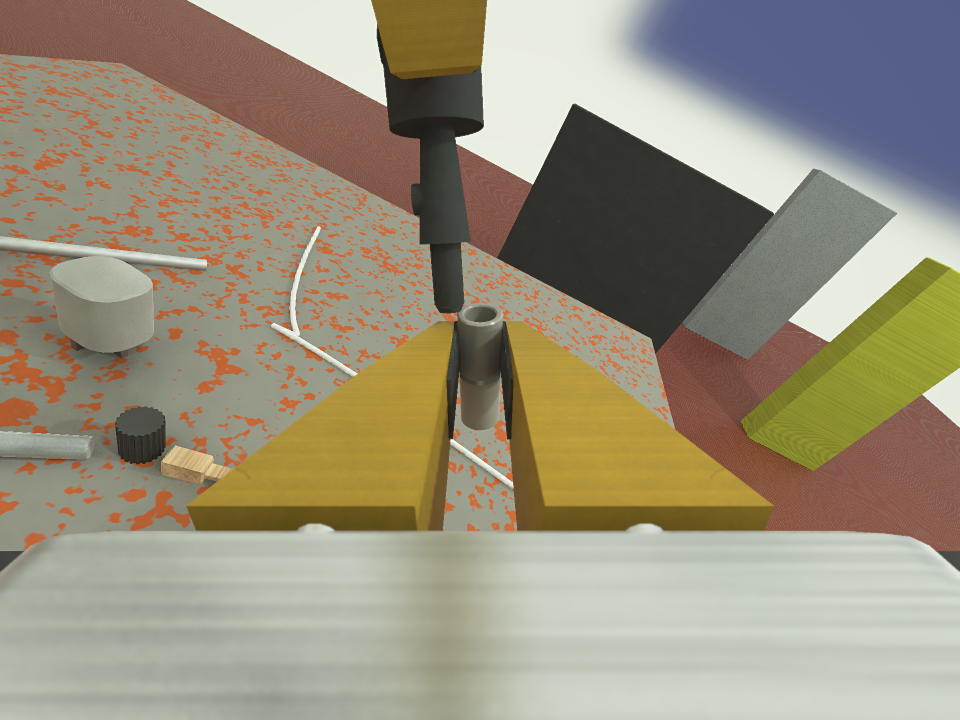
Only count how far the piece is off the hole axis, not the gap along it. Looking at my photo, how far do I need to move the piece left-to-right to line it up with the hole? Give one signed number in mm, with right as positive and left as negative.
+8.4 mm

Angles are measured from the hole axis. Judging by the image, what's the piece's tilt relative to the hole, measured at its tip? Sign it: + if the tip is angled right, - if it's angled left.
2°

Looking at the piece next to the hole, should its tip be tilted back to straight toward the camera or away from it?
Its tip should be tilted back away from the camera.

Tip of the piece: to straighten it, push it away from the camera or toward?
Away
